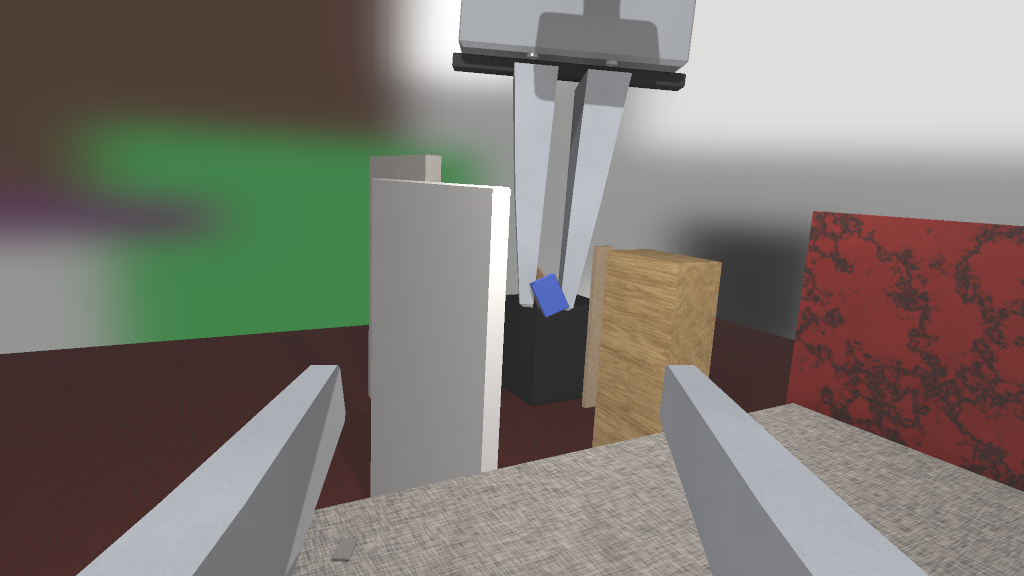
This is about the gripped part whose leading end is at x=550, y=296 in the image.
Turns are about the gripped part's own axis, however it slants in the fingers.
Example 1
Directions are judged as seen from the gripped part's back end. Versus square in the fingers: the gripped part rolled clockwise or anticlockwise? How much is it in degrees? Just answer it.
29.4° clockwise
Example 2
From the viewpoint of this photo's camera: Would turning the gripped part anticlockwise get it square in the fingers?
no
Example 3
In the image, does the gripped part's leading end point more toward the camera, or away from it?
toward
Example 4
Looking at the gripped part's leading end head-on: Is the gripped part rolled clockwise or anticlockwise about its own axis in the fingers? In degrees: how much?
29.4° anticlockwise
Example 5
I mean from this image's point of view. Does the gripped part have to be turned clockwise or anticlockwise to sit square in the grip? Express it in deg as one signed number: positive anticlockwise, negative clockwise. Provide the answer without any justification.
-29.4
